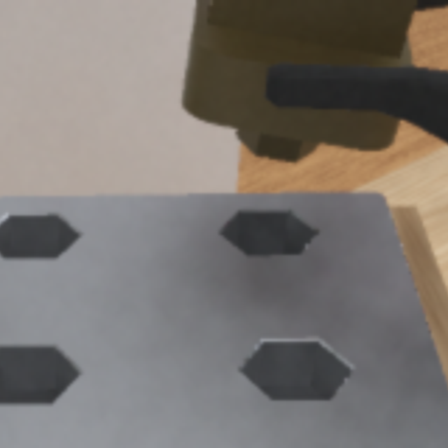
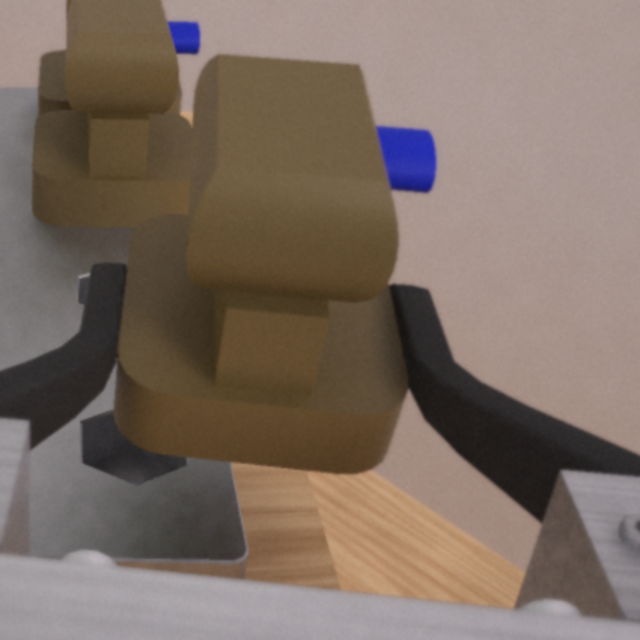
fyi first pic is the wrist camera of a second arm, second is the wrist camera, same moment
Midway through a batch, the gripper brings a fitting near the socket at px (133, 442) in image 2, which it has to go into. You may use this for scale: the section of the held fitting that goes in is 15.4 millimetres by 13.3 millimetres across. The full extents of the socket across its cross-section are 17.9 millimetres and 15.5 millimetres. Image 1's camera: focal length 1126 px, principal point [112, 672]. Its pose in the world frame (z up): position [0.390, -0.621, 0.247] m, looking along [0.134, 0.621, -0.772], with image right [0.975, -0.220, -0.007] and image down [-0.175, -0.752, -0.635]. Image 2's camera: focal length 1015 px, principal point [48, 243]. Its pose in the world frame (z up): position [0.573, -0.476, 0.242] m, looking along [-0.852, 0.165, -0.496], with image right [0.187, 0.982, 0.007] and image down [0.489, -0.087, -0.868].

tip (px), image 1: [275, 144]
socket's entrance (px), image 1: [269, 231]
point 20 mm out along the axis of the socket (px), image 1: [280, 119]
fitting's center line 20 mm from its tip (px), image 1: [303, 27]
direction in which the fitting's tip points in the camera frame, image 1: [-0.13, 0.64, 0.76]
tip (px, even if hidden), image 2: [239, 406]
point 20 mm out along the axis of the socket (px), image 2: [140, 333]
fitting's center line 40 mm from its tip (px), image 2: [281, 177]
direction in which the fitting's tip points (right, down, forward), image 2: [-0.02, 0.79, 0.61]
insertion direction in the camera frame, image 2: [-0.01, 0.87, 0.50]
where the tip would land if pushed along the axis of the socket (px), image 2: [233, 452]
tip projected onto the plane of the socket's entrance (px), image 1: [270, 190]
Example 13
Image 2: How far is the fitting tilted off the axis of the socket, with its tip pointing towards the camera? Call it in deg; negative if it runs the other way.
-8
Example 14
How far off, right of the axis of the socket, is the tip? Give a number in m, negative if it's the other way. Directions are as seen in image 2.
0.015
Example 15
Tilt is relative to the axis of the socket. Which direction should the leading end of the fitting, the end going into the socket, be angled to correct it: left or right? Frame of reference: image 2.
right
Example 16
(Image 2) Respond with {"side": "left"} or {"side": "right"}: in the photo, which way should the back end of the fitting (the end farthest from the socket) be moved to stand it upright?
{"side": "left"}
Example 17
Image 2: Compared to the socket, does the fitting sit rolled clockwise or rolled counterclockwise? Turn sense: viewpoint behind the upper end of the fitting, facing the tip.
clockwise
